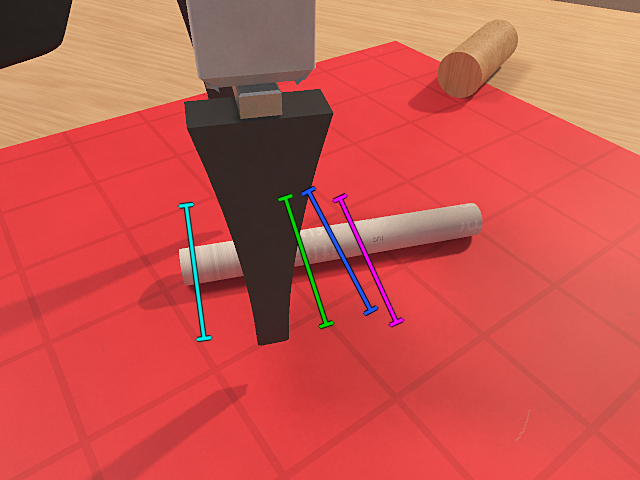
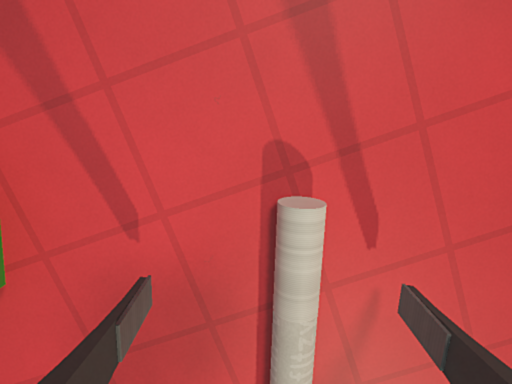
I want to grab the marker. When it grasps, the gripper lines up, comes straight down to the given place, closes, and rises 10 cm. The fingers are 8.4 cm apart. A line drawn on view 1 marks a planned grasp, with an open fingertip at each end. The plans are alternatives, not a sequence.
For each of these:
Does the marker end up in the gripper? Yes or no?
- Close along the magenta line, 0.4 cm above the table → Yes
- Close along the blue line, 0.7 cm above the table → Yes
